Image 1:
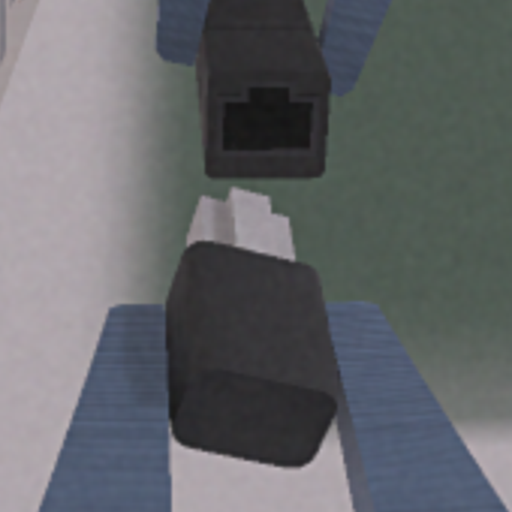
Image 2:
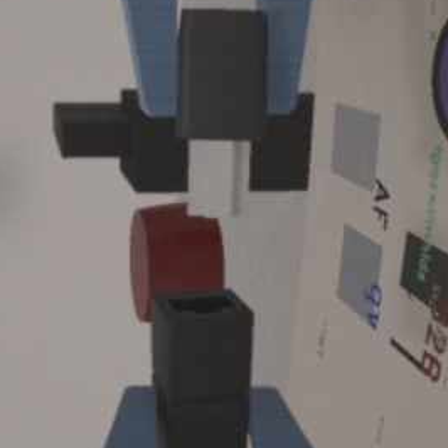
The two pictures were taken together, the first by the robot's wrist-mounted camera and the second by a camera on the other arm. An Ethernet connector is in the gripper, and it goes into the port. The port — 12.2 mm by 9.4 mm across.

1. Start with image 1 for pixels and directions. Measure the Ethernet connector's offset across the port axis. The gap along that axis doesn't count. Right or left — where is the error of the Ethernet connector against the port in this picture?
Left
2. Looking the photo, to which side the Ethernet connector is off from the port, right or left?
Left
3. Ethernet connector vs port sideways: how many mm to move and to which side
6.2 mm, right
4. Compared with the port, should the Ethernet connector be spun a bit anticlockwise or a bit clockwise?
anticlockwise
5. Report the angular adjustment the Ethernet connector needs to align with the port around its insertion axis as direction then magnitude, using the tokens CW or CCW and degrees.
CCW 15
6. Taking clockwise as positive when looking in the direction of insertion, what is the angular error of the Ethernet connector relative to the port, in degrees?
15°
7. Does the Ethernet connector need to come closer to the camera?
Yes.
